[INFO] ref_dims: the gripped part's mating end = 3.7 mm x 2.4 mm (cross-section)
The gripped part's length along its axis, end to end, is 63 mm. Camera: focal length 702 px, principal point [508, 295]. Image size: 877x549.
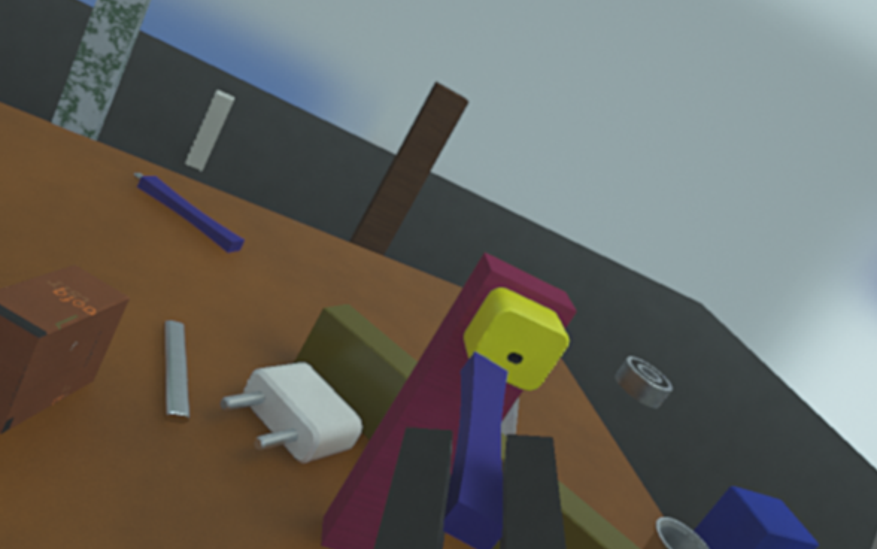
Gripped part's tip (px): [485, 359]
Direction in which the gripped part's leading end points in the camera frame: [0.00, -0.34, 0.94]
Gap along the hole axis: 3.0 mm
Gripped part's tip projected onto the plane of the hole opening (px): [483, 352]

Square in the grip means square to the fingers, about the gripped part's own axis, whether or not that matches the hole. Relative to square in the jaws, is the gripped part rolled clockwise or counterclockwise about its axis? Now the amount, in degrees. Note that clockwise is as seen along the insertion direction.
Unclear from this view: probably between 33° clockwise and 4° clockwise. A closer look or another angle would help.

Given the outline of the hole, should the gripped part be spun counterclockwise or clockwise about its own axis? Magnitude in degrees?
Hard to tell from this view: probably between 21° clockwise and 8° counterclockwise. I'd look again from closer, or from another side.

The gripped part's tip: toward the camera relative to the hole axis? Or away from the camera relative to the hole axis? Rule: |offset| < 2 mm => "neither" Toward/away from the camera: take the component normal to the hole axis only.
Toward

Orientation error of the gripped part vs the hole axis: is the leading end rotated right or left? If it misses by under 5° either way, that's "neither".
Right

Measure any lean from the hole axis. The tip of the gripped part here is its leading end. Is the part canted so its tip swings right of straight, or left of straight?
Right

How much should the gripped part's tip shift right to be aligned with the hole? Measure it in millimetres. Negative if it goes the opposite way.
7.1

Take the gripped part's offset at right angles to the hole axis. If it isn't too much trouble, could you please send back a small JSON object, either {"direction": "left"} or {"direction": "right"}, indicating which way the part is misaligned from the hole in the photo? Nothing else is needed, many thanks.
{"direction": "left"}

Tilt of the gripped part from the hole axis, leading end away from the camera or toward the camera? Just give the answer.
Away

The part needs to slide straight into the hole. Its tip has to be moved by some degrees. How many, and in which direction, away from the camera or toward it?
9 degrees, toward the camera.
